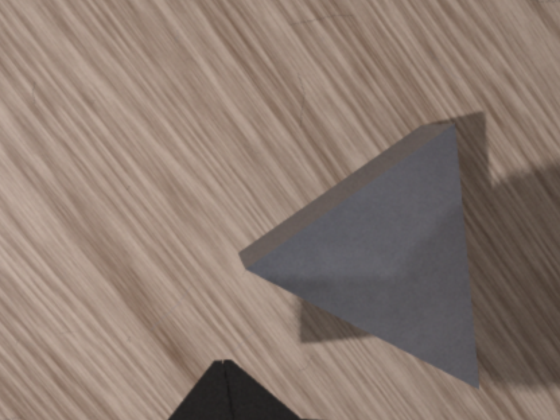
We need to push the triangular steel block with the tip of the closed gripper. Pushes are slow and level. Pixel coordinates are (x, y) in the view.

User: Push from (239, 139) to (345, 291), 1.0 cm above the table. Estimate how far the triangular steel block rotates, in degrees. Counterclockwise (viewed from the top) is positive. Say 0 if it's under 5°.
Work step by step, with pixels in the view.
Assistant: In the view, it goes mostly down.
The center of mass is at (380, 255).
The push's line passes left of the center of mass.
Pushing down, left of the center of mass, turns it counterclockwise.
Answer: 40
